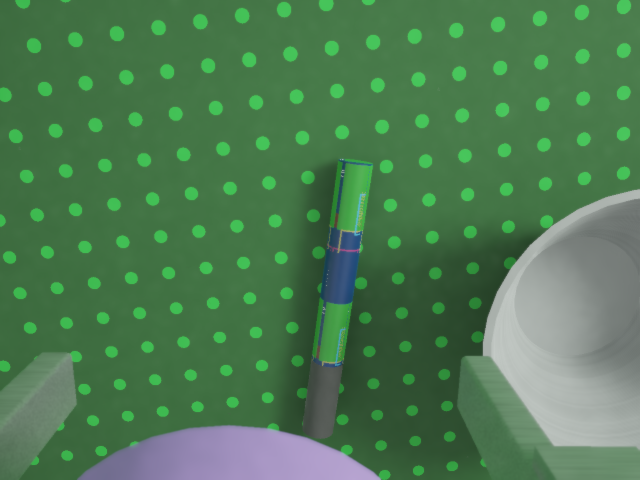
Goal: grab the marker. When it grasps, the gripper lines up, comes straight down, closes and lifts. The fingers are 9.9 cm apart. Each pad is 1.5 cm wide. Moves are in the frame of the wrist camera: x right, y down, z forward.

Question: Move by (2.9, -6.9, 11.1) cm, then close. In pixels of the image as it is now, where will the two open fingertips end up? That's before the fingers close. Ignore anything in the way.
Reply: (247, 168) and (459, 171)

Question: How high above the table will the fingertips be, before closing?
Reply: 0.5 cm

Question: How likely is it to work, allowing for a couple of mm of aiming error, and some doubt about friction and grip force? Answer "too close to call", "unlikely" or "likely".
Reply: likely

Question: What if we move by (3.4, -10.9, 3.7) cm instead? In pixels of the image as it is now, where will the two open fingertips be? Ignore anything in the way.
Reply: (232, 15) and (532, 21)

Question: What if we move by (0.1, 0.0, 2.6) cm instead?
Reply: (118, 355) and (439, 358)

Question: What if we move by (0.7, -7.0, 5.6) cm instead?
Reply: (166, 145) and (437, 149)
